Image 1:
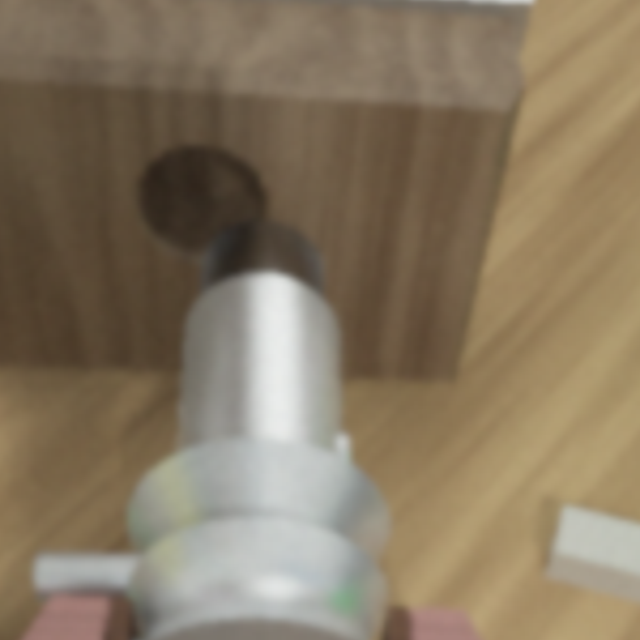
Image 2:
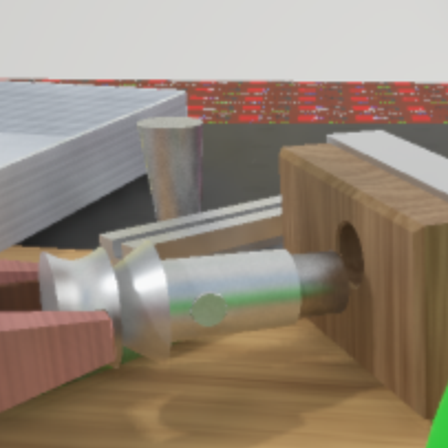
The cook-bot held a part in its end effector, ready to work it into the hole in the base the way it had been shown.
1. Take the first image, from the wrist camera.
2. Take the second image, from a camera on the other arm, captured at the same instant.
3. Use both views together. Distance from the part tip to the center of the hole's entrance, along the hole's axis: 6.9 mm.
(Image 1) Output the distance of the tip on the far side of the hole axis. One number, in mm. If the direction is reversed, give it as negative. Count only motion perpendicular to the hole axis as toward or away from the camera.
4

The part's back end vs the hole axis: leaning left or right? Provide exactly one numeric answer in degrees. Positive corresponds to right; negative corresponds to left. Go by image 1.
-1

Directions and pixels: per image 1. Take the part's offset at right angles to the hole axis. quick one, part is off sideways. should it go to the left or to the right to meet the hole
to the left

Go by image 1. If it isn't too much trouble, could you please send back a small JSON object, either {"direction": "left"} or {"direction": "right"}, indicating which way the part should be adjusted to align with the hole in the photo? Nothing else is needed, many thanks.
{"direction": "left"}

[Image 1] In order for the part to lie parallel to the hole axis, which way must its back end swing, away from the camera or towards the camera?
Away

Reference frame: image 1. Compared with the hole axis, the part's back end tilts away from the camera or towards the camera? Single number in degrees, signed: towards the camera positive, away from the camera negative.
3

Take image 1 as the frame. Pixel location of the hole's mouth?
(202, 207)

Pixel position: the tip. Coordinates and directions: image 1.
(263, 270)

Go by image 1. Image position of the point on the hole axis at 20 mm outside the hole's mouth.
(197, 313)

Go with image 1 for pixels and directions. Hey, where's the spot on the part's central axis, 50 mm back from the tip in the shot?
(258, 566)

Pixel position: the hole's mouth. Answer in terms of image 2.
(349, 254)

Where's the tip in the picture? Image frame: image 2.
(337, 281)

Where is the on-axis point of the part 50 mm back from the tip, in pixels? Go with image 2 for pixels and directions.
(131, 305)

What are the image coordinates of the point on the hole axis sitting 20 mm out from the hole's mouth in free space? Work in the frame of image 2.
(275, 265)

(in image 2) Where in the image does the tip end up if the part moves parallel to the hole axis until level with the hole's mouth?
(362, 277)

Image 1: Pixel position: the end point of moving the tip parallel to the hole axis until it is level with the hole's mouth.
(263, 235)
